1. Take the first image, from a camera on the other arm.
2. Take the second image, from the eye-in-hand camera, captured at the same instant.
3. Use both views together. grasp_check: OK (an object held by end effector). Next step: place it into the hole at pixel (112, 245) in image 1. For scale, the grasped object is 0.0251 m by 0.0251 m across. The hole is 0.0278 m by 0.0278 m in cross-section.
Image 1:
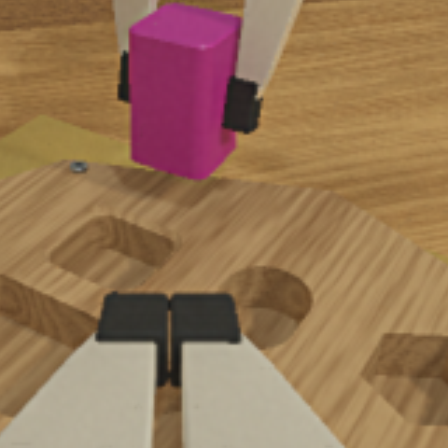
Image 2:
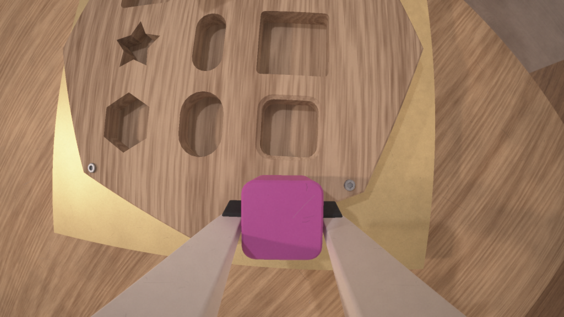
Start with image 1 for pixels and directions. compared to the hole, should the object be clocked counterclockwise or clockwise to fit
clockwise
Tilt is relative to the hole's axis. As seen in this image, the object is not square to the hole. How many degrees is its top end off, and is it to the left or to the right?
2 degrees, to the left
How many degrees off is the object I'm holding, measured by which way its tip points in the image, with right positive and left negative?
2°
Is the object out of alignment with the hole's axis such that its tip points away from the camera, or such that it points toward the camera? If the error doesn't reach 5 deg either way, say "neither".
neither
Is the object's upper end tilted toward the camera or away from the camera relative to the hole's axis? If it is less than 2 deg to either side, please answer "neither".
neither
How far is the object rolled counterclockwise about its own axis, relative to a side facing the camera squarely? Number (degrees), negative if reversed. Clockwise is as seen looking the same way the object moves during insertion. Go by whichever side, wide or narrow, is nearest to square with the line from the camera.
-27
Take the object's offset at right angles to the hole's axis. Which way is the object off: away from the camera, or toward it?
away
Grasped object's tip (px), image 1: x=183, y=153
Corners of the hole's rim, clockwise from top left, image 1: x=39, y=253, x=100, y=204, x=182, y=237, x=126, y=291
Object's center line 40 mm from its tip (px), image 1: x=187, y=24
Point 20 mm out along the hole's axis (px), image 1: x=113, y=183
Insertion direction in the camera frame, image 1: [-0.04, 0.85, 0.53]
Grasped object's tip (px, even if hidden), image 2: x=282, y=203
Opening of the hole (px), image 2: x=289, y=127
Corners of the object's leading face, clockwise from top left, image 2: x=255, y=176, x=309, y=176, x=308, y=230, x=255, y=229
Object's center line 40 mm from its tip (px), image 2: x=282, y=221
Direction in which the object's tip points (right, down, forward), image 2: [0.00, 0.02, 1.00]
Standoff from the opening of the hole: 12.3 mm
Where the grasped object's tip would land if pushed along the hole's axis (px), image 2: x=283, y=200
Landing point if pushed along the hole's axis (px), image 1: x=181, y=188
